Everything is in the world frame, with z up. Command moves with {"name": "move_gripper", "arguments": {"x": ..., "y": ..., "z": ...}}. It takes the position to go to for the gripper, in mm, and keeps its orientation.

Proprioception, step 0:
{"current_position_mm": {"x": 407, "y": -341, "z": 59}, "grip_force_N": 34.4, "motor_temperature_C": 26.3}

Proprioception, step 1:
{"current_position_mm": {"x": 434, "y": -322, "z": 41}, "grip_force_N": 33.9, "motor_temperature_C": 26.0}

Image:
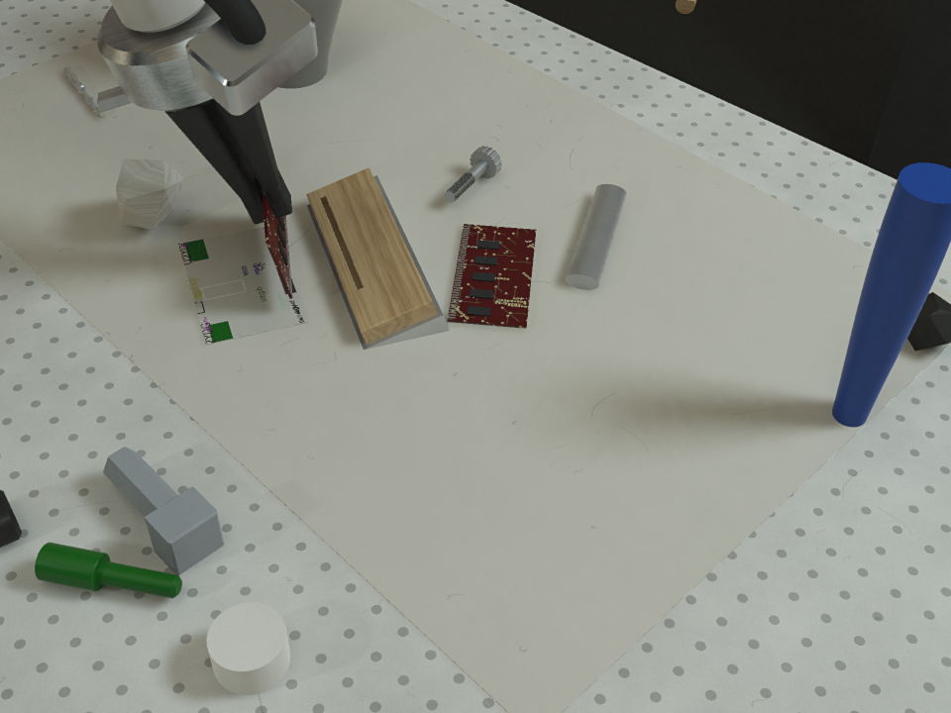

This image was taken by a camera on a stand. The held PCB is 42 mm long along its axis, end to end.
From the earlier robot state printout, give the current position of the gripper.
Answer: {"x": 434, "y": -322, "z": 41}

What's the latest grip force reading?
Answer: 33.9 N
